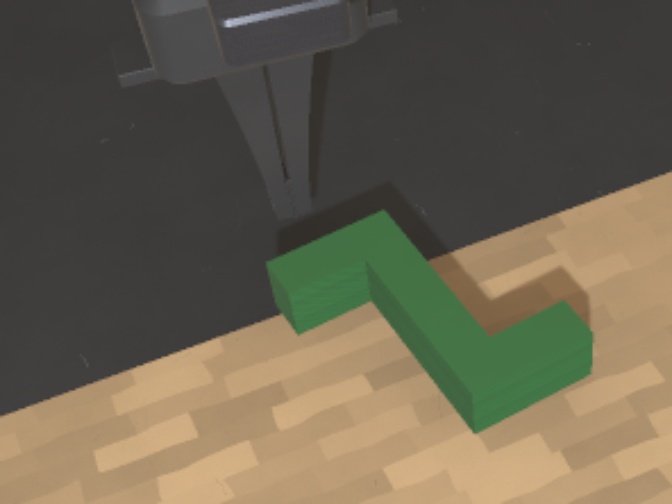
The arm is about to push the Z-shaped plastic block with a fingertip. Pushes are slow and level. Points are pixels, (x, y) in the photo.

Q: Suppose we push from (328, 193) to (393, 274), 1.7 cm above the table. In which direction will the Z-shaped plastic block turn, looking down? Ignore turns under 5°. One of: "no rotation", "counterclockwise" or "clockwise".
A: no rotation

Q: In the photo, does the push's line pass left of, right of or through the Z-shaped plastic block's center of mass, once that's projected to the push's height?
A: Through it

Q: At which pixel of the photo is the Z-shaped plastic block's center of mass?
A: (427, 318)

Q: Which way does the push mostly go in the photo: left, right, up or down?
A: down
